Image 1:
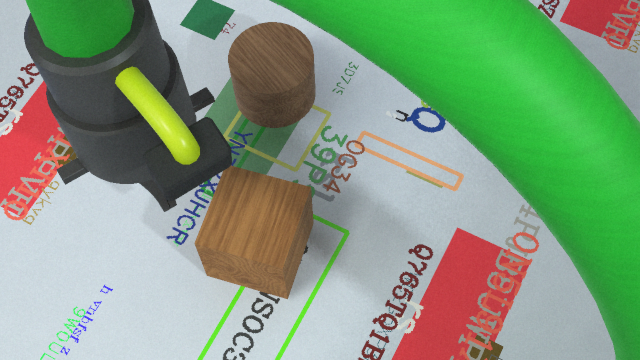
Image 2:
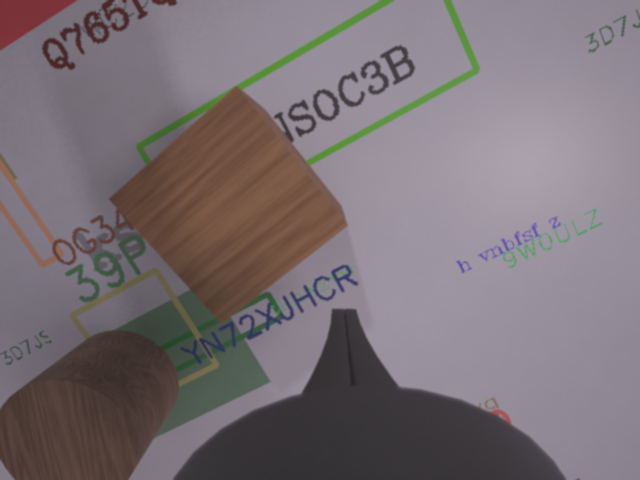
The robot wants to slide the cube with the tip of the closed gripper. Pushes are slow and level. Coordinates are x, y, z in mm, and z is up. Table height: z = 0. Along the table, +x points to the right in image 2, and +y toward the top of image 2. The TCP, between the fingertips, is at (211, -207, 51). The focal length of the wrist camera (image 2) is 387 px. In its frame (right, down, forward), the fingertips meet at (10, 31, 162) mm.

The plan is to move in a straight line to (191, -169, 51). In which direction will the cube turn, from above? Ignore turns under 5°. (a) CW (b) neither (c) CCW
c

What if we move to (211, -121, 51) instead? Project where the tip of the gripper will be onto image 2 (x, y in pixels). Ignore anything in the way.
(346, 98)

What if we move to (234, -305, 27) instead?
(383, 469)
